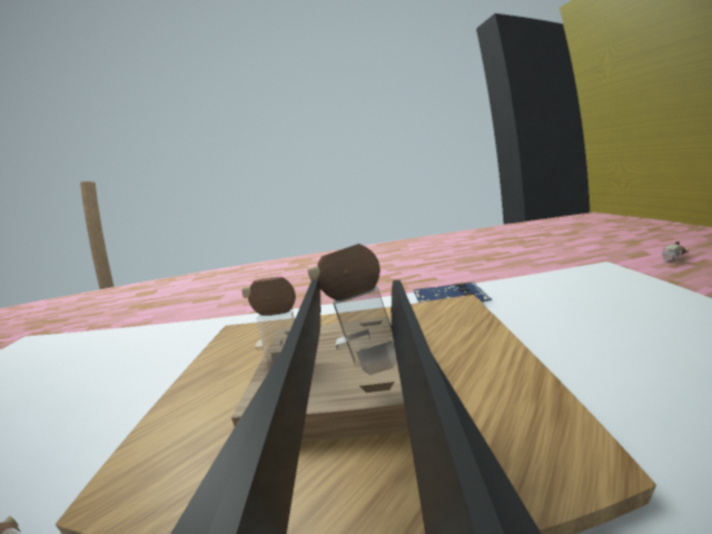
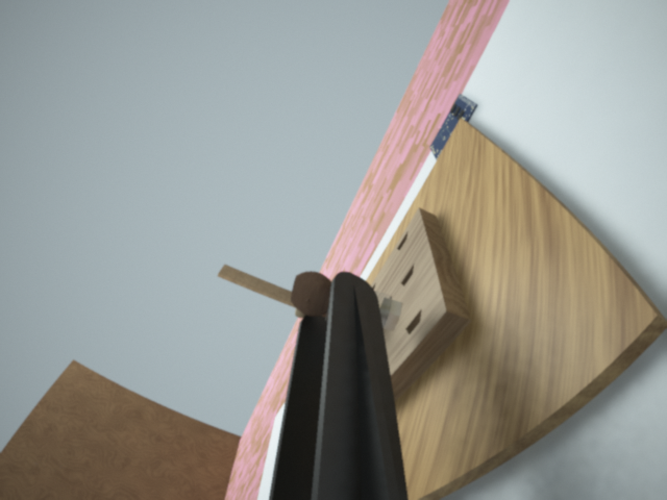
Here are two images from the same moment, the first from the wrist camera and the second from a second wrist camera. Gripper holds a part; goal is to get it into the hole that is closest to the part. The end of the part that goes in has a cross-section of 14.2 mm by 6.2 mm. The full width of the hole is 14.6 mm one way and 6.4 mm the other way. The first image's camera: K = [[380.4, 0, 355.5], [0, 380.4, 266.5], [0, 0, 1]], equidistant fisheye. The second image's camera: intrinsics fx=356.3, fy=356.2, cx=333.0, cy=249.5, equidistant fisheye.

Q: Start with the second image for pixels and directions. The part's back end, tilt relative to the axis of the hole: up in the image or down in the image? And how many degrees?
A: down, 5°

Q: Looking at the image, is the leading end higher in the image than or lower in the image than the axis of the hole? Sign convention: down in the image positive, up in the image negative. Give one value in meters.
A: 0.0008

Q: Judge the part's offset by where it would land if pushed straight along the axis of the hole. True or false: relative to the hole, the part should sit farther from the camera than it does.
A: True

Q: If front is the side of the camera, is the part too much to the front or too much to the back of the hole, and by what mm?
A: Too much to the front, 4.8 mm.

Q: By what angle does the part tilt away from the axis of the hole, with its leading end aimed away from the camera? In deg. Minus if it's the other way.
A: -12
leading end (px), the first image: [381, 369]
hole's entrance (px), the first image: [377, 387]
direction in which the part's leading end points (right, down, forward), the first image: [0.32, 0.94, 0.07]
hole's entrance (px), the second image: [414, 323]
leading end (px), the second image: [397, 319]
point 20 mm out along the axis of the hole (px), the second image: [375, 308]
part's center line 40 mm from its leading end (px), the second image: [308, 293]
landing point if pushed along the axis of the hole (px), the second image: [417, 326]
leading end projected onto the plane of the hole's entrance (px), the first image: [384, 392]

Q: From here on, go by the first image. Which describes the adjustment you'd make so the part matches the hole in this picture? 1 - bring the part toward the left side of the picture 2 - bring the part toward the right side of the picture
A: 1

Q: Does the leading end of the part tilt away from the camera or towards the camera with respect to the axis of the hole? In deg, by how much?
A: towards, 7°

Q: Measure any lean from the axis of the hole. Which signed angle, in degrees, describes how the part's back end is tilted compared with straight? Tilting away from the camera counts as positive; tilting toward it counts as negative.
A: +7°
